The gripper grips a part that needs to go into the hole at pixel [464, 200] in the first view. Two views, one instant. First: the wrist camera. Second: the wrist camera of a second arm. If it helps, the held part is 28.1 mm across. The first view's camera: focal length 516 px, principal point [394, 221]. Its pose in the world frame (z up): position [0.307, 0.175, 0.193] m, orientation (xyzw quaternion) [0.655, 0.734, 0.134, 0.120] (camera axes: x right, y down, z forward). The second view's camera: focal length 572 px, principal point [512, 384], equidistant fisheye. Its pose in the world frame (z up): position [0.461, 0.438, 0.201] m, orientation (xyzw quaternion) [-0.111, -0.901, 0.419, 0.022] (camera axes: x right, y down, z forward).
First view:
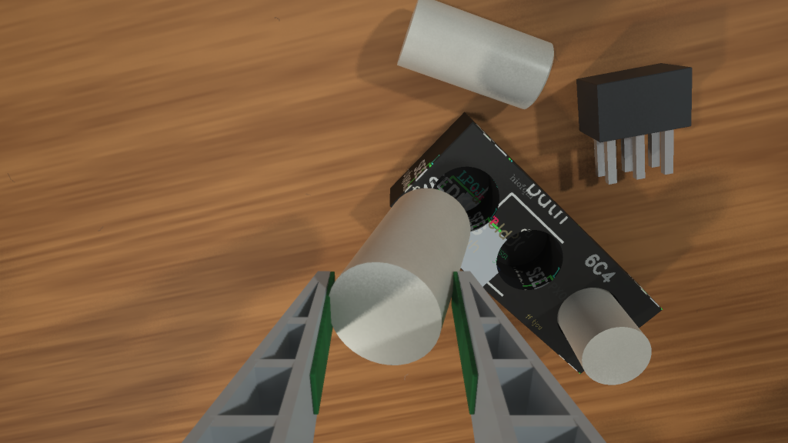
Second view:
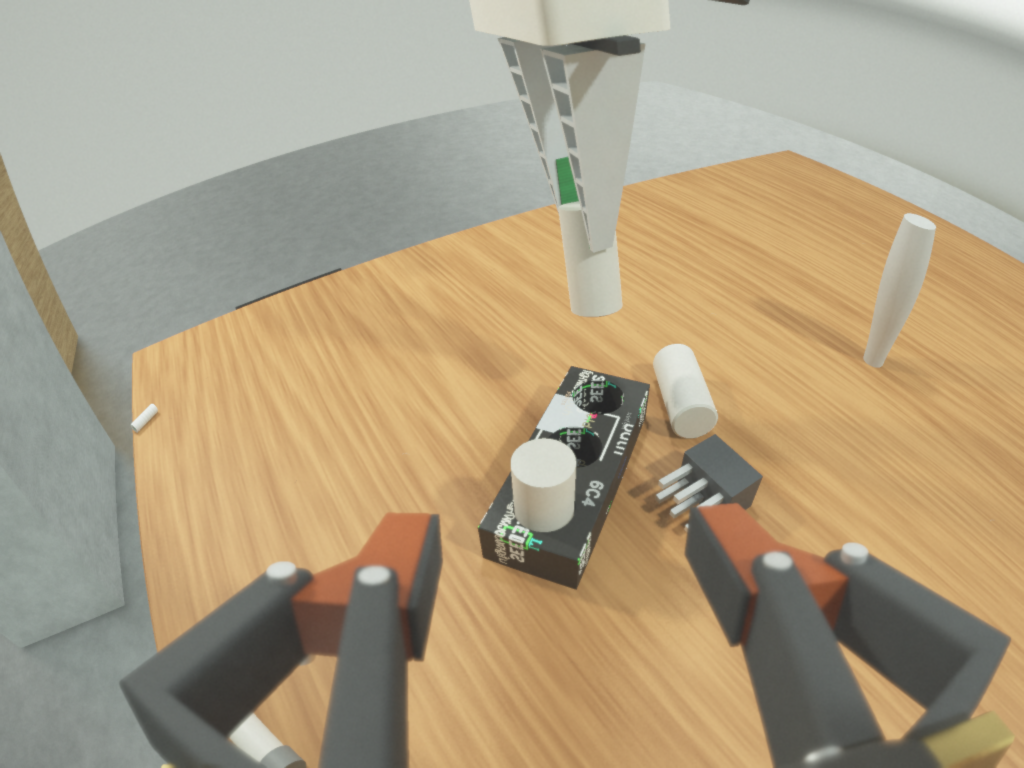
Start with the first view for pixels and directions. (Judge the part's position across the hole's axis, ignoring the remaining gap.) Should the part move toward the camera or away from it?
away

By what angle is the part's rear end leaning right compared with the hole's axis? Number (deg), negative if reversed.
-14.2

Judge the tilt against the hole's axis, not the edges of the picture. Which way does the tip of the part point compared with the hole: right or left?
Right

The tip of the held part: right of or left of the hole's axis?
left

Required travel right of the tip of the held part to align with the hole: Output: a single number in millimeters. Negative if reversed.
15.6

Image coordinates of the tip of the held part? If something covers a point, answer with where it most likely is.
[429, 226]

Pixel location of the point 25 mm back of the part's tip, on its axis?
[412, 258]

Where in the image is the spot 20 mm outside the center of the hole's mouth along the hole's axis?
[471, 216]

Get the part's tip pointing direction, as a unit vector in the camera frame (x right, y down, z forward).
[0.25, -0.36, 0.90]

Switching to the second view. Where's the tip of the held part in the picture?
[596, 308]

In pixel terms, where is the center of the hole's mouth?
[598, 396]

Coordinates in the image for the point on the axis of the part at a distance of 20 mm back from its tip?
[593, 273]

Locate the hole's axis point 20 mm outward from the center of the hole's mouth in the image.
[599, 369]

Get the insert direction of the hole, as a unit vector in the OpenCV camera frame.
[0.05, 0.76, 0.65]

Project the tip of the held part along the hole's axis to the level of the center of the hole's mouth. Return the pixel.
[593, 374]

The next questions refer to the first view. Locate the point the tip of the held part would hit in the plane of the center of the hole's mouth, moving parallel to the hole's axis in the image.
[422, 186]

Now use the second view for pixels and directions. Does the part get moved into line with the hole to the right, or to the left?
right

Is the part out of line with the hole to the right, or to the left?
left

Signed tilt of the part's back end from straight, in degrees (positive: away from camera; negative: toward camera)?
+12.5°

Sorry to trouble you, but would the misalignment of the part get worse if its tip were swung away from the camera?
No
